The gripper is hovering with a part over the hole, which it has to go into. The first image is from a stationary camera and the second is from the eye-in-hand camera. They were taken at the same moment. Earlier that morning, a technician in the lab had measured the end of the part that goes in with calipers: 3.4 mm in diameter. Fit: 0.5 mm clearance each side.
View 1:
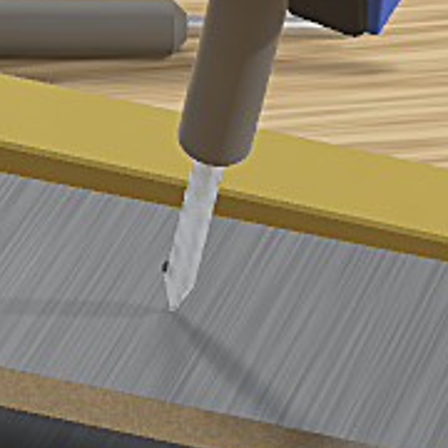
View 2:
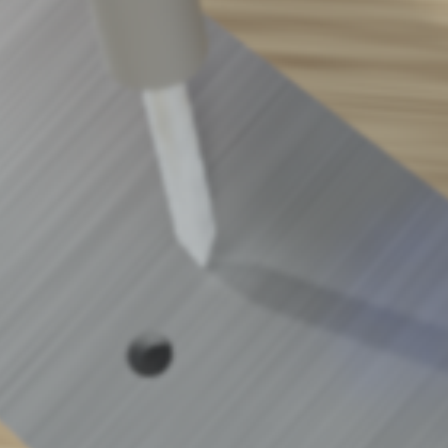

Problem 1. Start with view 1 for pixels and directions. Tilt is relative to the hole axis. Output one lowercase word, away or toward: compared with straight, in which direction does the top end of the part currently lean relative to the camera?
toward
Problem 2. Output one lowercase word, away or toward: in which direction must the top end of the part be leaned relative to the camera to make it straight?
away
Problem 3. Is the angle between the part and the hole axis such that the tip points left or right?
Left
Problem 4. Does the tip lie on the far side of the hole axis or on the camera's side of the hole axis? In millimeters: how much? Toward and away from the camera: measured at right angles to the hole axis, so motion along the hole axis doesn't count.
Camera's side, 9.5 mm
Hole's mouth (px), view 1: (179, 269)
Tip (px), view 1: (172, 309)
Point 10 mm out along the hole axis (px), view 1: (184, 193)
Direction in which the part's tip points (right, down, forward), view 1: [-0.16, 0.63, 0.76]
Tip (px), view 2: (203, 263)
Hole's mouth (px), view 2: (149, 354)
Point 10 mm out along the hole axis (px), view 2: (125, 330)
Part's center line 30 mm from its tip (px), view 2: (154, 43)
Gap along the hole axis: 0.2 mm
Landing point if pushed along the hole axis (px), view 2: (203, 264)
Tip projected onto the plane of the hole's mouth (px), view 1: (172, 311)
